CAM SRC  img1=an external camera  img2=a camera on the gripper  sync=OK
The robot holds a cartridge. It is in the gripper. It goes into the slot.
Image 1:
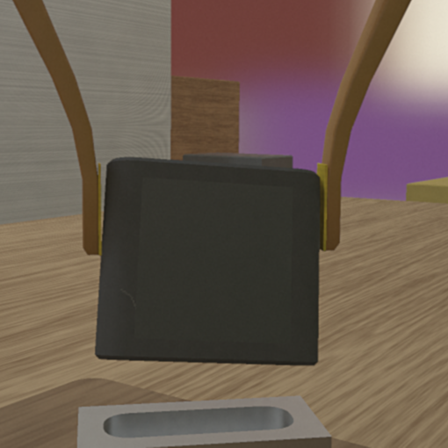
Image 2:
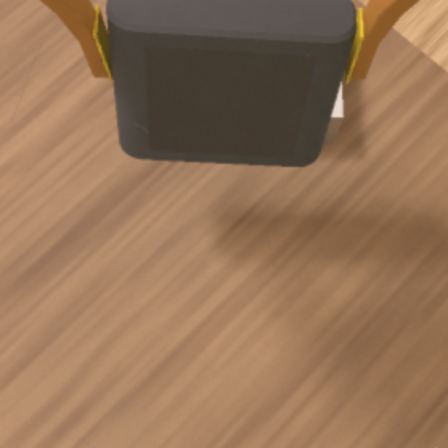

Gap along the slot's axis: 28.2 mm
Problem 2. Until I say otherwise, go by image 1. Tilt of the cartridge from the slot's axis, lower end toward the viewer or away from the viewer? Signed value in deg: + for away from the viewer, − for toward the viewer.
-16
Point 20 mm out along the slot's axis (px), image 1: (199, 352)
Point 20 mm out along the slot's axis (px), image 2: (233, 38)
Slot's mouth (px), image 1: (199, 421)
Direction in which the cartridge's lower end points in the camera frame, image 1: [-0.03, 0.98, -0.19]
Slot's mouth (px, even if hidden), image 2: (233, 70)
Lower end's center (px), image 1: (207, 362)
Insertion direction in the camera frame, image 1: [-0.01, 1.00, 0.09]
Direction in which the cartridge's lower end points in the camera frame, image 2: [-0.07, 0.58, 0.81]
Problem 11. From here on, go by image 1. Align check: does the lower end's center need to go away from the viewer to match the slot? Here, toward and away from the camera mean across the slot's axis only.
Yes
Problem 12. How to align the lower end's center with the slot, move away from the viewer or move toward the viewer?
Away
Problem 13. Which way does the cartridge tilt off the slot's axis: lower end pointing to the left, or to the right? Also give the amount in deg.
2° left
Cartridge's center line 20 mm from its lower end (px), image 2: (225, 89)
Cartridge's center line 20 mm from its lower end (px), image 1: (210, 278)
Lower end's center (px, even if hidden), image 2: (220, 139)
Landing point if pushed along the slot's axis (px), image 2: (222, 173)
